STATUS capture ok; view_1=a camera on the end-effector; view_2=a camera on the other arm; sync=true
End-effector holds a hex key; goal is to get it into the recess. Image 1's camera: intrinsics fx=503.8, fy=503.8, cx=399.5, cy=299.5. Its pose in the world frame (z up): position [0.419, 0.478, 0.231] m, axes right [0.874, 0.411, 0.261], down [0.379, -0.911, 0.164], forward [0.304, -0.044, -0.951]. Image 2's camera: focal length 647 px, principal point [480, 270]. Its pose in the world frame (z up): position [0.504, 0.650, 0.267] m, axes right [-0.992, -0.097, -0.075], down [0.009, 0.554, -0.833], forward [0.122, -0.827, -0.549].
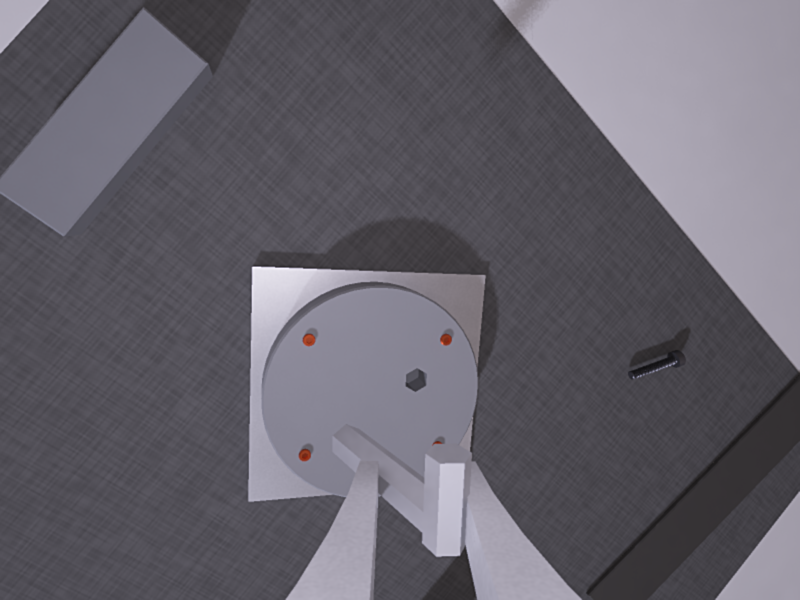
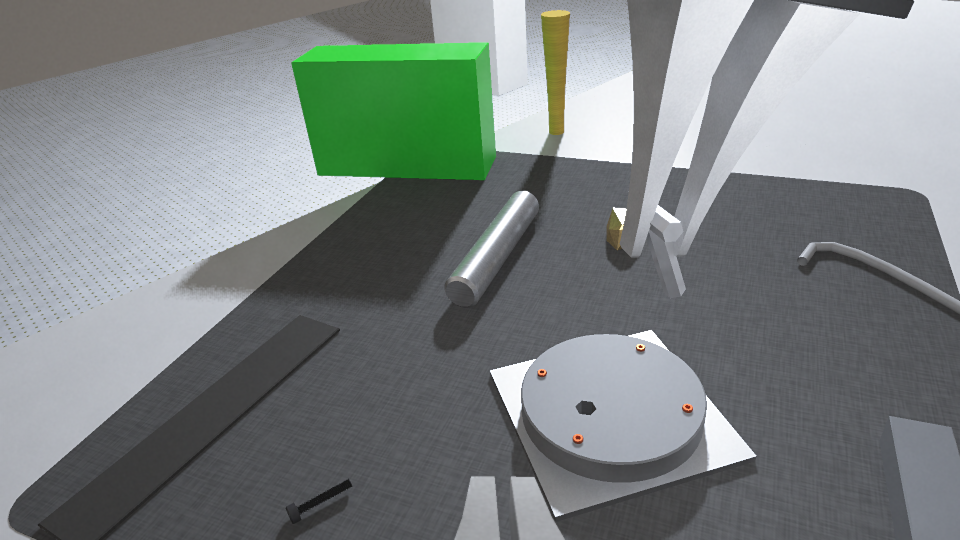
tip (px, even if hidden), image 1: [344, 439]
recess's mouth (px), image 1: [416, 380]
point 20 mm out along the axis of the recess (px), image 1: [433, 398]
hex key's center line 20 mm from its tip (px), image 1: [388, 475]
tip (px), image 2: [675, 291]
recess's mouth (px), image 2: [585, 407]
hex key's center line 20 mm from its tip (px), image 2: [663, 254]
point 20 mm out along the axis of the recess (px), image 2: [586, 373]
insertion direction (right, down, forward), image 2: [0.08, 0.83, 0.55]
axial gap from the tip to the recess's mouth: 55 mm
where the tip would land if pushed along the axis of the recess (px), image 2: [663, 393]
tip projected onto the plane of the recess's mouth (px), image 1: [320, 372]

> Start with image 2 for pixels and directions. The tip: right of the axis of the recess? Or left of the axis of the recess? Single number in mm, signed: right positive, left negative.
33

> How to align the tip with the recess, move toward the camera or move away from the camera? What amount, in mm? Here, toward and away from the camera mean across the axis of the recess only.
14 mm toward

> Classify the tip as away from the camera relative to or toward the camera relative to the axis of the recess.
away

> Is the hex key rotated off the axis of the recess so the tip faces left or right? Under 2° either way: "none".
right

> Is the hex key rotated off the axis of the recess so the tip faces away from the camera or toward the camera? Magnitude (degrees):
9° away

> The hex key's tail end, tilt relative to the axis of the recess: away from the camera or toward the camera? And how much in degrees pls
9° toward

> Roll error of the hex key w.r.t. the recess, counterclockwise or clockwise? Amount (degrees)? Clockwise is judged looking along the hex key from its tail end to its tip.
3° counterclockwise

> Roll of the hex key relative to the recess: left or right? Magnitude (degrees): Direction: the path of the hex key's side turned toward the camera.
3° right

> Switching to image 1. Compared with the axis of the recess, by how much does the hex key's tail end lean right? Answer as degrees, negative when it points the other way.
19

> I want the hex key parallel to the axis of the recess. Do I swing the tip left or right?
right
